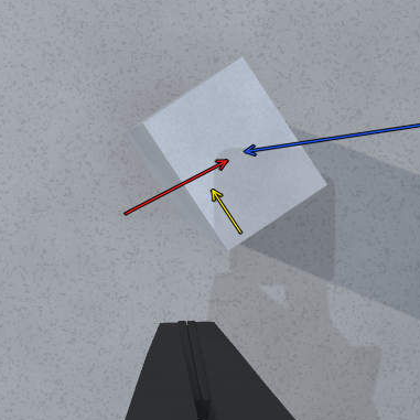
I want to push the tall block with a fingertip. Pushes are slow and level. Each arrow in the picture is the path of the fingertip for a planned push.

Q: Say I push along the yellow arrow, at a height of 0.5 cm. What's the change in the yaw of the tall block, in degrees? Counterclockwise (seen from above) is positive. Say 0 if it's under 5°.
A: 0
